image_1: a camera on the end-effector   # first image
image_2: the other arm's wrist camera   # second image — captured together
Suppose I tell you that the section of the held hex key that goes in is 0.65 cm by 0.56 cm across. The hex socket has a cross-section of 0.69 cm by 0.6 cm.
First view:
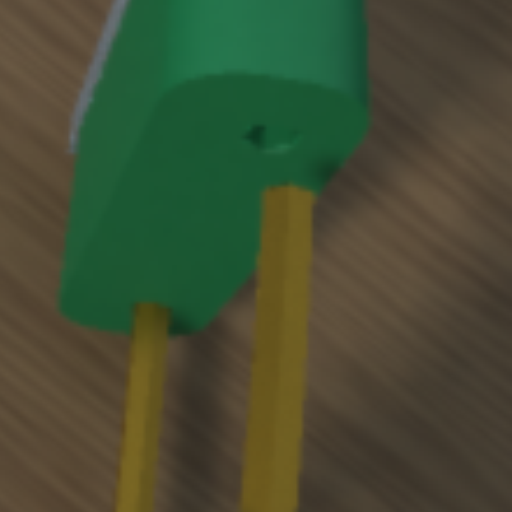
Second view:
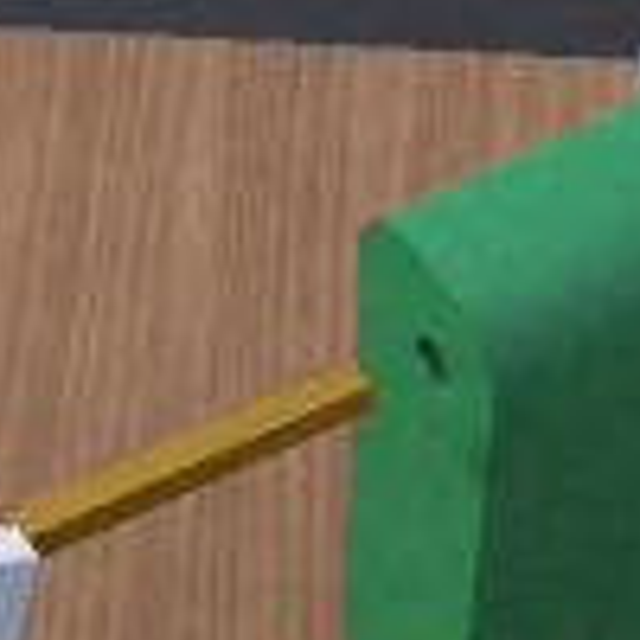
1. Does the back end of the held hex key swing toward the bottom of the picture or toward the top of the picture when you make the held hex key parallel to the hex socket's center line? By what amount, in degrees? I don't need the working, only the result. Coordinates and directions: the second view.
1° down
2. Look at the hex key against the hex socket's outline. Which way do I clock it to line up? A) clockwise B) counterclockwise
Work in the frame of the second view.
A
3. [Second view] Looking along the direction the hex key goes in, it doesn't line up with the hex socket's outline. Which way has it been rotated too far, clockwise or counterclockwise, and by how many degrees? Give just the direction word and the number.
counterclockwise 15
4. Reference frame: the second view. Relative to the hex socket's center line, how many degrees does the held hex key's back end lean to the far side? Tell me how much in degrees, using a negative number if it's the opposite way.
1
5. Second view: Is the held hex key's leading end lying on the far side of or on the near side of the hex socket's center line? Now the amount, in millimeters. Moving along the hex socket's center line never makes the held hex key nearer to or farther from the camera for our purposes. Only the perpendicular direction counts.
4 mm to the near side
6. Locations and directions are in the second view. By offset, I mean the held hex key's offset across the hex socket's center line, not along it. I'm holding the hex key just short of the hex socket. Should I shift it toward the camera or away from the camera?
I should shift it away from the camera.
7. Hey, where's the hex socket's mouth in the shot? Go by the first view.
(272, 138)
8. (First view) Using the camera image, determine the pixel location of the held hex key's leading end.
(288, 194)
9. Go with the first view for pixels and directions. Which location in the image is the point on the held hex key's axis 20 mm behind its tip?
(278, 358)
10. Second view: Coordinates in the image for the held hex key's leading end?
(360, 382)
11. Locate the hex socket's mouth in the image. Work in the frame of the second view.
(434, 365)
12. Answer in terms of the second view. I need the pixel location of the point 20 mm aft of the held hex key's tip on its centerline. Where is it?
(185, 460)
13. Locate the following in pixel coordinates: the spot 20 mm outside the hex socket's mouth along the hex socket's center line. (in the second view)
(266, 445)
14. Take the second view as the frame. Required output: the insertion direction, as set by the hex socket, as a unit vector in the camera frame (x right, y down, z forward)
[0.86, -0.43, 0.26]
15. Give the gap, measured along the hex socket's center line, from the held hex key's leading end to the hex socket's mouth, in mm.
9
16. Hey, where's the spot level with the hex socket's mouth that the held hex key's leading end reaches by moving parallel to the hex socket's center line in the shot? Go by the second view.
(440, 345)
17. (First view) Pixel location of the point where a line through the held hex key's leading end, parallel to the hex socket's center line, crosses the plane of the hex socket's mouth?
(289, 123)
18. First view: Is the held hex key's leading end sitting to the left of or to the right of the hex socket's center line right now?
Right
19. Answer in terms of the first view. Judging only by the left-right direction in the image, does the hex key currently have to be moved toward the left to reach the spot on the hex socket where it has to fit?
Yes
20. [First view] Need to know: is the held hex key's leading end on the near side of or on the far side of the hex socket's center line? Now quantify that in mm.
4 mm to the near side
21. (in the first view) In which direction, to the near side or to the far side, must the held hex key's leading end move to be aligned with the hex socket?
Far side
